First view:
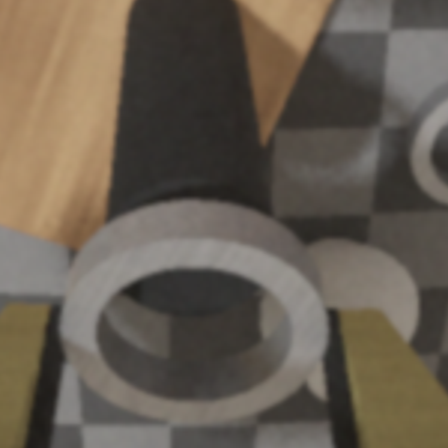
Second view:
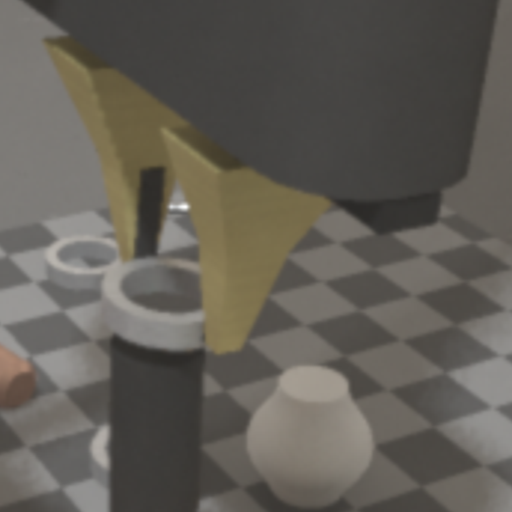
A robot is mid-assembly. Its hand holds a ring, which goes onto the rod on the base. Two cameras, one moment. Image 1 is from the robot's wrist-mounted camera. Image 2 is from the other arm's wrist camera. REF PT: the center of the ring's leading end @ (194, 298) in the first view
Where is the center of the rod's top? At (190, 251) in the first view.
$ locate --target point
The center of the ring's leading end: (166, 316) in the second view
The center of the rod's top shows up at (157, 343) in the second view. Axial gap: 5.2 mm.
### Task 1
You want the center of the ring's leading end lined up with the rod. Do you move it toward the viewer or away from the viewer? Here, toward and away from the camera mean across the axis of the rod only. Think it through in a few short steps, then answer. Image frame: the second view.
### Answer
The second view: leading end at (166, 316), rod at (157, 343)
The first view: leading end at (194, 298), rod at (190, 251)
Let g be the gap along the axis, d the offset away from the second view's camera, and s the offset to the right in the second view
s ≈ 1.5 mm
In the second view it looks 5.2 mm out along the axis: 0.86 g + 0.51 d = 5.2
In the first view it looks 0.3 mm across the axis (right is positive): 0.85 d - 0.53 s = 0.3
Solving: g = 5.3 mm, d = 1.3 mm
So: toward
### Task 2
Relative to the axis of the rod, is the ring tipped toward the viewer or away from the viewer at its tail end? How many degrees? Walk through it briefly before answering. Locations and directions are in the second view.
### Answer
If it were straight, the ring would be seen about 61° from end-on
It's seen about 61° from end-on
Its tail end leans 61 - 61 = 0°
So: 0°
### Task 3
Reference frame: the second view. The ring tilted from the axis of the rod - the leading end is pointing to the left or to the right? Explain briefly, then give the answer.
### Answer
Leading end at (166, 316)
10 mm back along its center line: (171, 269)
If it were straight, that would be at (167, 269)
The difference has a component of 3.3 px to the right
At about 5.33 px/mm, that's 3.3 / 5.33 = 0.6 mm
Its tail end leans asin(0.6 / 10) = 3° that way, so its leading end points to the left
So: left
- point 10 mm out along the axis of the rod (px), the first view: (192, 313)
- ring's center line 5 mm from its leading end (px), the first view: (194, 332)
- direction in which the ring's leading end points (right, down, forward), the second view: [-0.07, 0.91, 0.41]
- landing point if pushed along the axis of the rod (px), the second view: (165, 340)
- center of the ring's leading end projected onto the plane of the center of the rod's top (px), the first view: (193, 266)
